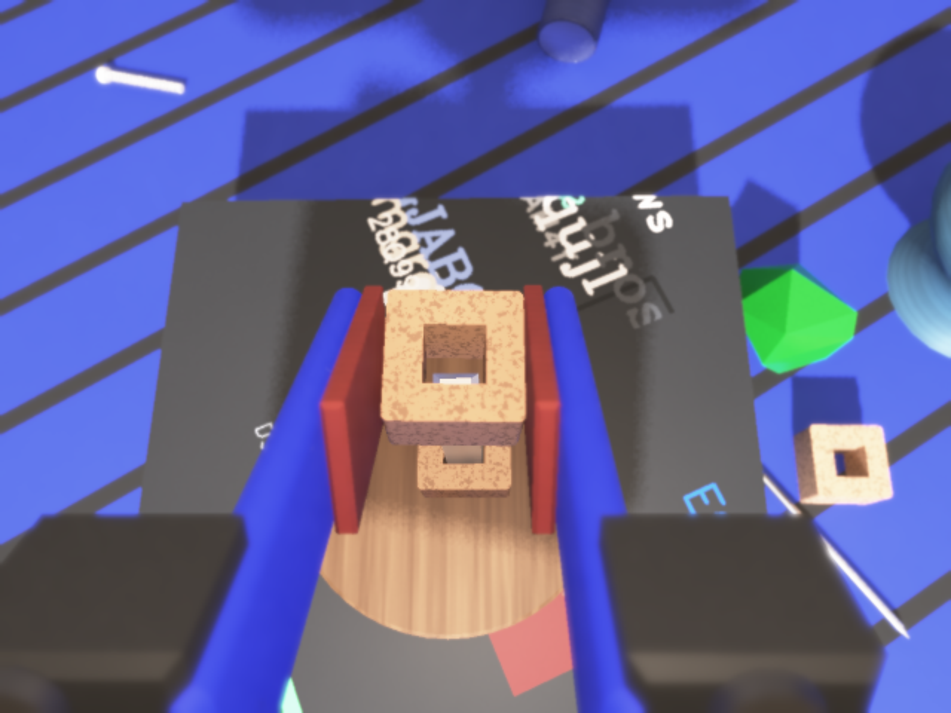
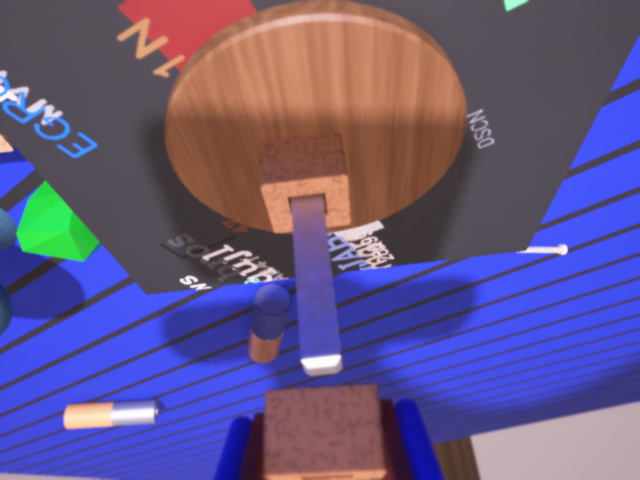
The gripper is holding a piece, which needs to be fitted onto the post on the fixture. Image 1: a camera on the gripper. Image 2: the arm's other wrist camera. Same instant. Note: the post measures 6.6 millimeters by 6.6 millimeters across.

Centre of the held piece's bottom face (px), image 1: [454, 384]
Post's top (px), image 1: [455, 393]
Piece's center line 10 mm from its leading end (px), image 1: [454, 358]
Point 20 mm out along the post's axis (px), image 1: [447, 348]
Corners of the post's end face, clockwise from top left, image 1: [439, 378], [471, 378], [471, 409], [439, 409]
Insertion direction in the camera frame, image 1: [0.02, 0.32, 0.95]
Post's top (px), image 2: [322, 370]
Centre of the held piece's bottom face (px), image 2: [324, 397]
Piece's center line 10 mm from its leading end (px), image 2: [327, 464]
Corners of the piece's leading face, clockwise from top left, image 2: [263, 388], [378, 382], [375, 404], [280, 410]
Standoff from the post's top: 4.5 mm
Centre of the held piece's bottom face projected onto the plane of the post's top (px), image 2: [322, 370]
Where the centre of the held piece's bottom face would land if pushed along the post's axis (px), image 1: [456, 393]
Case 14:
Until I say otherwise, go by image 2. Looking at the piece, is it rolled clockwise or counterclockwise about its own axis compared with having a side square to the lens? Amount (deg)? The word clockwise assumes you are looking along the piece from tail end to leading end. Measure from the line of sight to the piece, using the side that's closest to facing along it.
4° counterclockwise
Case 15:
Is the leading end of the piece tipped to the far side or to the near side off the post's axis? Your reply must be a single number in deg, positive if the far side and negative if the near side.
-3
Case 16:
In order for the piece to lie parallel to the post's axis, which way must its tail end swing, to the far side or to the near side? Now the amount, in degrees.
3° to the near side
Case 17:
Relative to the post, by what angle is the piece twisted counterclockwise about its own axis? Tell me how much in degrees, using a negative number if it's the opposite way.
0
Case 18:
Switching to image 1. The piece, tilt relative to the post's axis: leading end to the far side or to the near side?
Near side
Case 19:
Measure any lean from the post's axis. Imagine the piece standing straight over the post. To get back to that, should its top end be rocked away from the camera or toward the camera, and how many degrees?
Toward the camera, 2 degrees.
